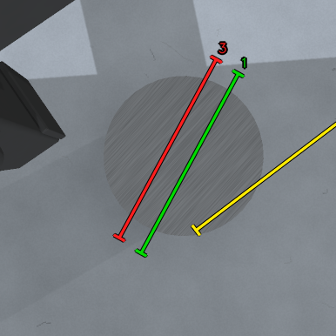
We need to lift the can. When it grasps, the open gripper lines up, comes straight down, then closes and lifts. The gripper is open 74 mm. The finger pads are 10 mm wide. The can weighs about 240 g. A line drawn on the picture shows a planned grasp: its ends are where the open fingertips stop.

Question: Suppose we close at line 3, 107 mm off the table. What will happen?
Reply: It's held firmly, and lifts cleanly.
